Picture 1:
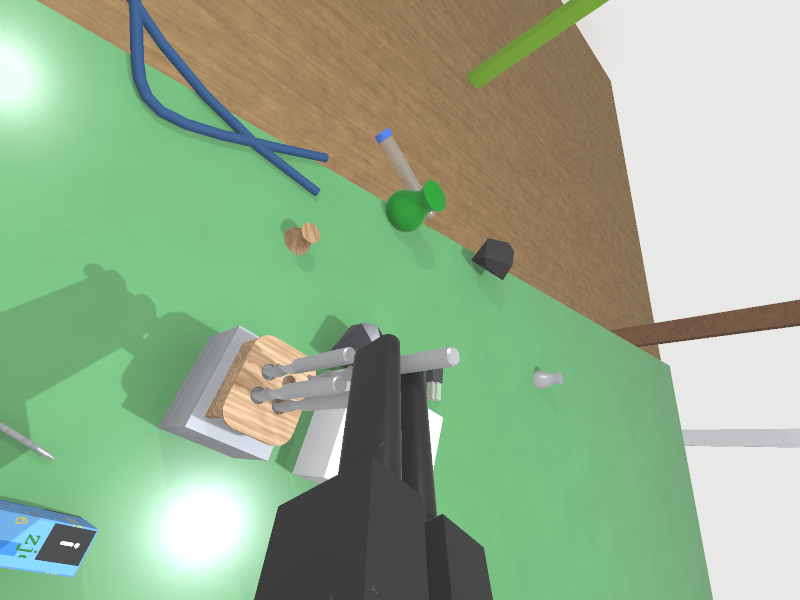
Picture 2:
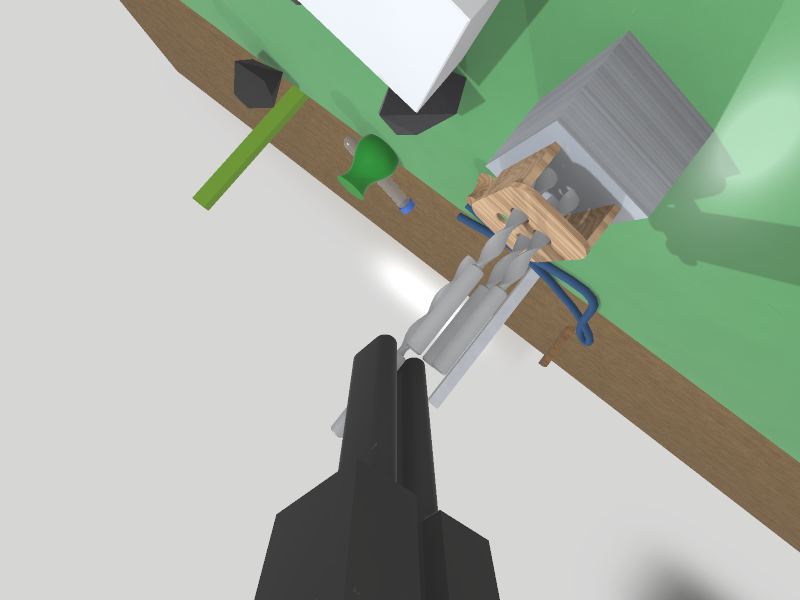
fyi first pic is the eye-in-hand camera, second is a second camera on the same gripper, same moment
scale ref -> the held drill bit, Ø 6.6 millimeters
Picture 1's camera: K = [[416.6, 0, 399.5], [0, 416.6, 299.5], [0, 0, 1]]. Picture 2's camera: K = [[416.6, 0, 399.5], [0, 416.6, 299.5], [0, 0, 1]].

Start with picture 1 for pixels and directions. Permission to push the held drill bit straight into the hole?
Yes. It's lined up and straight, so slide it straight in.

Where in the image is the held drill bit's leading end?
[312, 379]

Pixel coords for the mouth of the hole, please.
[289, 383]

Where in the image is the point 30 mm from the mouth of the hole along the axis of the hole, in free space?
[324, 377]

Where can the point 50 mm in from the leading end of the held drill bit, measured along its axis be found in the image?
[384, 367]

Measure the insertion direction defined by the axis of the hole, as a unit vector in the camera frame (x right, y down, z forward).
[-0.70, 0.22, 0.67]

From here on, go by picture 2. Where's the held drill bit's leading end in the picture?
[473, 260]

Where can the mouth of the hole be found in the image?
[504, 220]

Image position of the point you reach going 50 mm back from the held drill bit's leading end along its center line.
[393, 361]

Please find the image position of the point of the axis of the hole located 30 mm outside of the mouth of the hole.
[457, 278]

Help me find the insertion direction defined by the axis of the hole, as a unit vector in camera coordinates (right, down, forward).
[0.63, -0.77, 0.09]

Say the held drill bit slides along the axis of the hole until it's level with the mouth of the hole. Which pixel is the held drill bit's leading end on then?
[505, 220]

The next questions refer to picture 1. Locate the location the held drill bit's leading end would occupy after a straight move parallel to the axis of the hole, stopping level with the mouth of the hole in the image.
[288, 383]

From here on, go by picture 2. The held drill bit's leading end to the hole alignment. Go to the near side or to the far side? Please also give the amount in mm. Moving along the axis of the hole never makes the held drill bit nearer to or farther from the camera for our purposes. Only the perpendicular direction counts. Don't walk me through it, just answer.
Far side, 0.3 mm
